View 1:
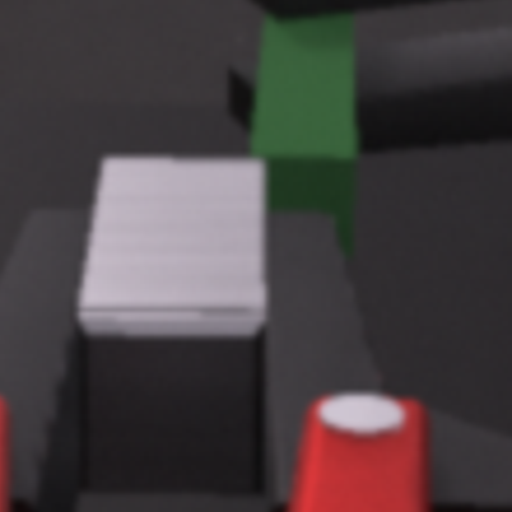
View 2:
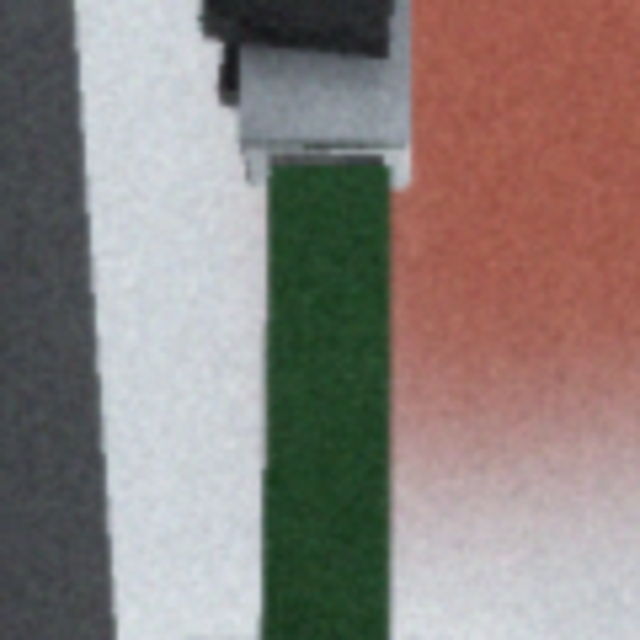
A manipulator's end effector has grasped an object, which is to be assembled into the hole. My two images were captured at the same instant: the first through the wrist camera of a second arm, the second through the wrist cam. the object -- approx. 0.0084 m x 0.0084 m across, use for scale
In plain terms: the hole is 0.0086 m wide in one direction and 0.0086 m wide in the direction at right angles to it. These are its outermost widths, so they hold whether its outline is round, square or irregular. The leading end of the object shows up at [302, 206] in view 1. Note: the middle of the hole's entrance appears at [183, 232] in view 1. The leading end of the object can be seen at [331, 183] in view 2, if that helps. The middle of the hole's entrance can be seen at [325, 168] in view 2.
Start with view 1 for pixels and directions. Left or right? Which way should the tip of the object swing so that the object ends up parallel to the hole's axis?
right
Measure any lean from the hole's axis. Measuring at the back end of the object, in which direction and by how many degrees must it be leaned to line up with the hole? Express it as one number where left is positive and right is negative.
+3°
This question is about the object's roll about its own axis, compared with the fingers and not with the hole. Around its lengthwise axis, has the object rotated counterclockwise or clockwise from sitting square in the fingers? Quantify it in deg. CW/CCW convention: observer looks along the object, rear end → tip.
0°
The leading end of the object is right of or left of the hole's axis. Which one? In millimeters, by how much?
9.4 mm right
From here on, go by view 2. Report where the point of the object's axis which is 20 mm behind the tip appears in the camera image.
[329, 473]
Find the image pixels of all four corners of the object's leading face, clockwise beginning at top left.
[268, 165], [391, 165], [392, 200], [274, 200]
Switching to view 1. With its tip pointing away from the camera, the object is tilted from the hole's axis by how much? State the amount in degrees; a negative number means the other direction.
0
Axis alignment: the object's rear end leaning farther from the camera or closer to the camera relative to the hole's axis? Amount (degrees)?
0°
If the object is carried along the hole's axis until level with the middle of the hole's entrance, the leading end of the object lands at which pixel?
[303, 225]
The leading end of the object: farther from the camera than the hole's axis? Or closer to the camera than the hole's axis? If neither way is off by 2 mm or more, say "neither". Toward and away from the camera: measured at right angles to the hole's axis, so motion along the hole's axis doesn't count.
neither
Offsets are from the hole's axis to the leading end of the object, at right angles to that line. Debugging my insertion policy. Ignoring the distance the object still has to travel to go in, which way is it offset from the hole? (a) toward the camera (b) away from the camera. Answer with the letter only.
a
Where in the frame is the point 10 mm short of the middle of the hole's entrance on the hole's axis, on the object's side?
[187, 180]
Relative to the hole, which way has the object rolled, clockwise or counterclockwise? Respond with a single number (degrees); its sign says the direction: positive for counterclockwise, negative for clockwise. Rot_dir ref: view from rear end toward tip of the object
0
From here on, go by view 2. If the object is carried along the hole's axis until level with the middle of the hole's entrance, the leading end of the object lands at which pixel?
[332, 134]
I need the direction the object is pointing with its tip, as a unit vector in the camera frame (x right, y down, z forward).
[0.02, -0.92, 0.38]
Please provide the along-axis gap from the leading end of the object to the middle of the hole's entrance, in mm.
3.5
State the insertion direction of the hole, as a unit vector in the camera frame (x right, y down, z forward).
[0.02, -0.94, 0.34]
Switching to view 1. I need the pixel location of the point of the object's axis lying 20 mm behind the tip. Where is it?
[306, 110]
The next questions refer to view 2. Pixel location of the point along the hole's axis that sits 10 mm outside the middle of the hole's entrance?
[323, 303]
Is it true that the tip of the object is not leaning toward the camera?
Yes
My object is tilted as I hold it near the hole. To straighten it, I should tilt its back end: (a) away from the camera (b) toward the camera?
a
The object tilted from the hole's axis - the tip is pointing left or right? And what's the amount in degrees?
0°
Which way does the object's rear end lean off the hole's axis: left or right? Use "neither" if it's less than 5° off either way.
neither
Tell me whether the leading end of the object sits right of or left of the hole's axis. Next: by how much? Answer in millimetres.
0.4 mm right
